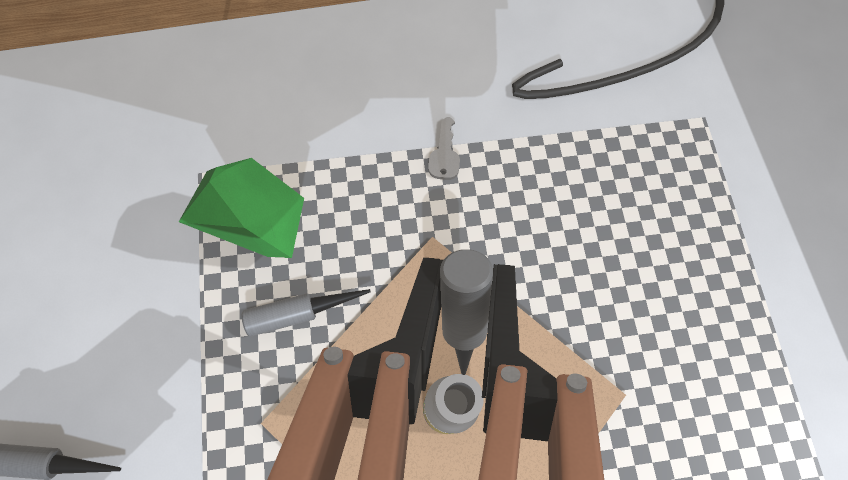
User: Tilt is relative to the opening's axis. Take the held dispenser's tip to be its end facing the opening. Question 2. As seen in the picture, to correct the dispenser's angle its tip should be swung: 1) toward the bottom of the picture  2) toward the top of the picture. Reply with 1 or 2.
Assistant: 2
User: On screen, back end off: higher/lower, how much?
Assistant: Higher, 18°
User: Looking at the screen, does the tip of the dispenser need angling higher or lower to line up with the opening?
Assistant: Higher
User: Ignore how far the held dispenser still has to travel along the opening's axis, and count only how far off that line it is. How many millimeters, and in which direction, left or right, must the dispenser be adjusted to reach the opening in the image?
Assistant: 1.4 mm, left
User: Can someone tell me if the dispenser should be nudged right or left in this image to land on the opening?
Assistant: It should be nudged left.
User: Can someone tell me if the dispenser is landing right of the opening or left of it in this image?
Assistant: It's landing right of it.
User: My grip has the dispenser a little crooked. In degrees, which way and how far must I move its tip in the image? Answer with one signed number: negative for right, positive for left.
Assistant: 4°
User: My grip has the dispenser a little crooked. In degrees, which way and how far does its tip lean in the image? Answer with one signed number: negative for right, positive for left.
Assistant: -4°
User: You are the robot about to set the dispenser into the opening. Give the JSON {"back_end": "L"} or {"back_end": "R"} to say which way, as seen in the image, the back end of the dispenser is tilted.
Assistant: {"back_end": "L"}
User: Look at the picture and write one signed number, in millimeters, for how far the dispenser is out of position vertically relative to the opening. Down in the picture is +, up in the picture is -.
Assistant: -9.2 mm
